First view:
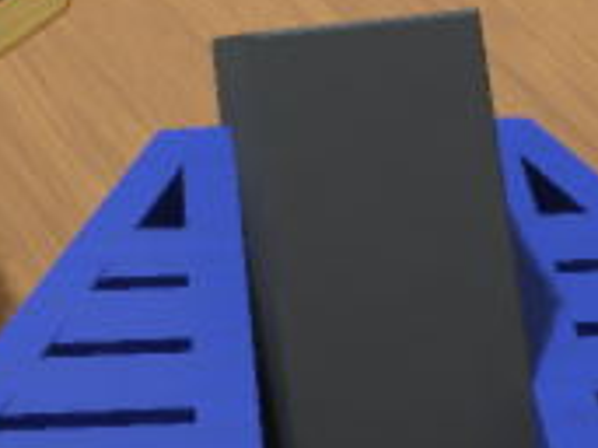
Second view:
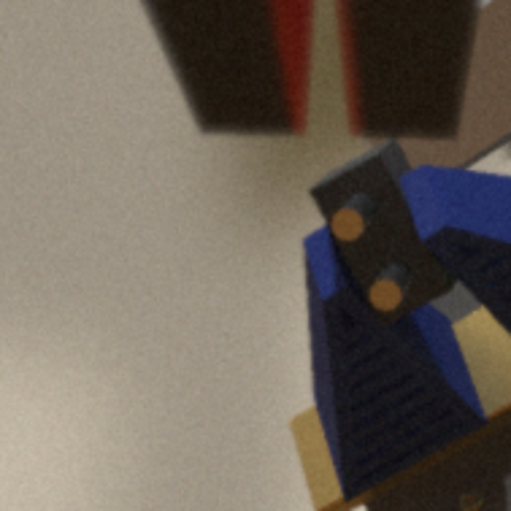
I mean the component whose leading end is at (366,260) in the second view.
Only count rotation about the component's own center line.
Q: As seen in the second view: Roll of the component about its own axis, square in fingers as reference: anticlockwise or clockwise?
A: Clockwise
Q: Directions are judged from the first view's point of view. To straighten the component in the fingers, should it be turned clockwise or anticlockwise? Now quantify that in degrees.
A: Clockwise, 4.1°
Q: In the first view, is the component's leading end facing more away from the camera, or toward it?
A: Away
